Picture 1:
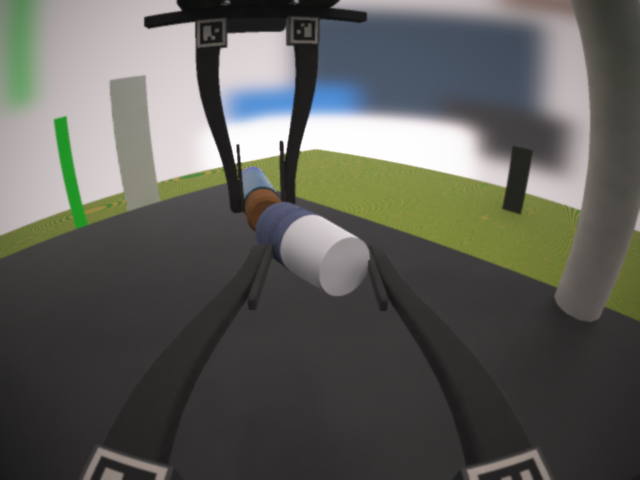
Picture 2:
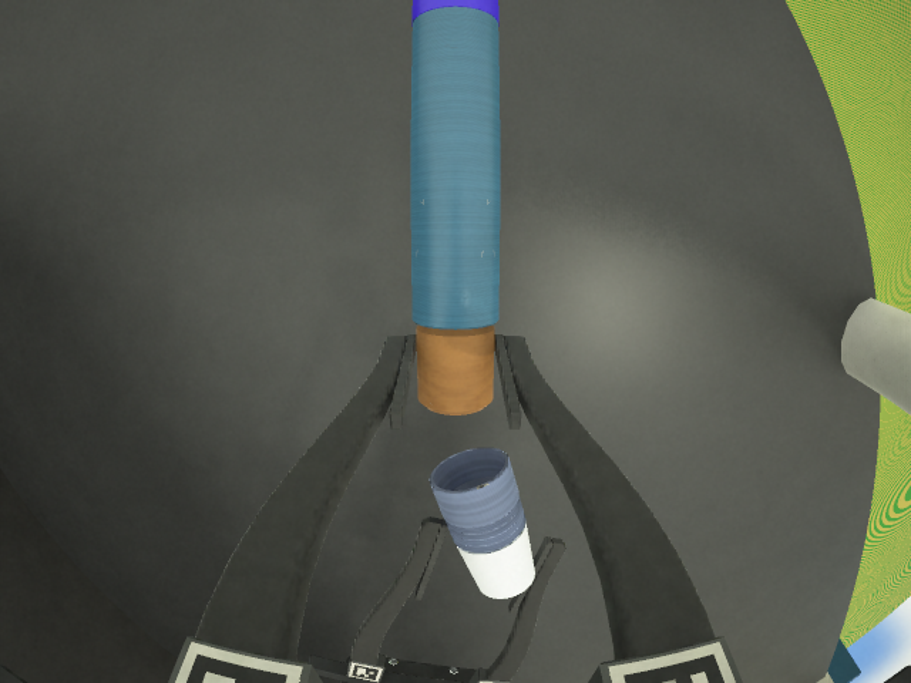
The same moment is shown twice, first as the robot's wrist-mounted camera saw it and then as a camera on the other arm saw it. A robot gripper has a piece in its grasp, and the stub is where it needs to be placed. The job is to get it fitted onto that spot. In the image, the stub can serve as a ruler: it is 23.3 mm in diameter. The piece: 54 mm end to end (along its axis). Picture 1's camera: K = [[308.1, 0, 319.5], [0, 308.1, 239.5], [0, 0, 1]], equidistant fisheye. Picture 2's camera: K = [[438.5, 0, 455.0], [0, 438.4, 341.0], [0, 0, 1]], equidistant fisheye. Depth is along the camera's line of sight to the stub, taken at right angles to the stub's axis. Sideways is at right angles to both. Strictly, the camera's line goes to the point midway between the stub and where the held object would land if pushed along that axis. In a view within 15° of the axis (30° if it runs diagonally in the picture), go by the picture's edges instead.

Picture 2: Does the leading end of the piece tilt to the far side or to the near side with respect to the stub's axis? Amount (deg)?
1° to the far side

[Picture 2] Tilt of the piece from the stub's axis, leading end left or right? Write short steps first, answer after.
Leading end at (468, 468)
50 mm back along its center line: (504, 571)
If it were straight, that would be at (466, 574)
The difference has a component of 37.1 px right
At about 2.58 px/mm, that's 37.1 / 2.58 = 14.4 mm
Its back end leans asin(14.4 / 50) = 17° that way, so its leading end points left
So: left

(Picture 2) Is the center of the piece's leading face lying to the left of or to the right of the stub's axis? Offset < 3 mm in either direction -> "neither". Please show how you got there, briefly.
Leading end at (468, 468), stub at (455, 402)
Gap along the axis ≈ 23.9 mm
Pushed straight on, it lands at (469, 402)
Its miss has a component of 14.2 px right
Scale that way ≈ 3.22 px/mm
Offset = 14.2 / 3.22 = 4.4 mm
So: right
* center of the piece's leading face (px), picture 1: (281, 229)
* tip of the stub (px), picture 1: (266, 216)
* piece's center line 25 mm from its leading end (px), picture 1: (305, 243)
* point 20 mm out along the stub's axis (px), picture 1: (271, 227)
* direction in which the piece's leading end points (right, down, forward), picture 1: [-0.54, -0.29, 0.79]
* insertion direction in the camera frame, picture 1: [-0.27, -0.35, 0.90]
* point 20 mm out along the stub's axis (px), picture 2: (455, 458)
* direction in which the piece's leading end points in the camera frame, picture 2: [-0.29, -0.93, -0.23]
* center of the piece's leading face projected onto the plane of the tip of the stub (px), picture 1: (274, 215)
